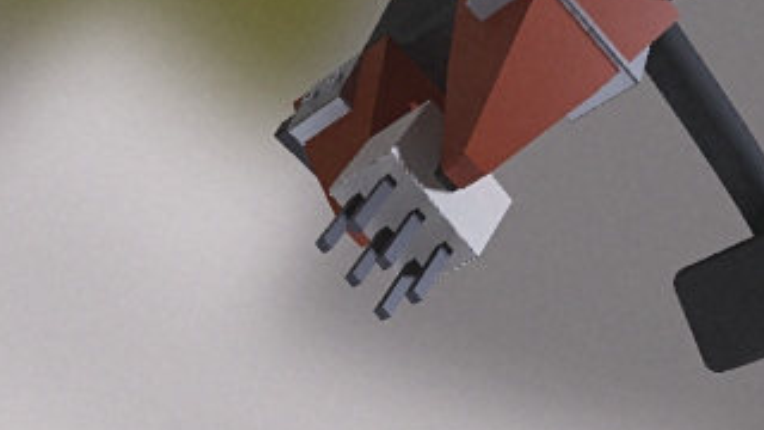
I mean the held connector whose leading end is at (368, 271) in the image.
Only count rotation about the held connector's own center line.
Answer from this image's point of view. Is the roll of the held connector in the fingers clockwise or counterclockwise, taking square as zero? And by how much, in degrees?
0.0 degrees
